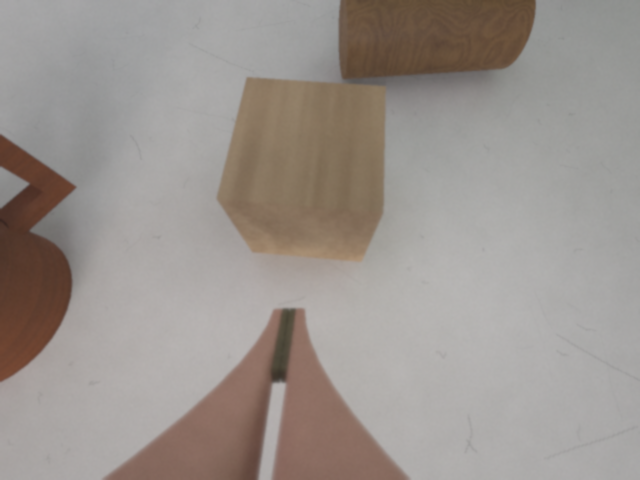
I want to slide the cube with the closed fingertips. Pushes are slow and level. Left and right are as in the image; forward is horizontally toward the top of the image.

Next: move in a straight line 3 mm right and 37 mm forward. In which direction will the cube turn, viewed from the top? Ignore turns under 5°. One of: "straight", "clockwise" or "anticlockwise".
straight
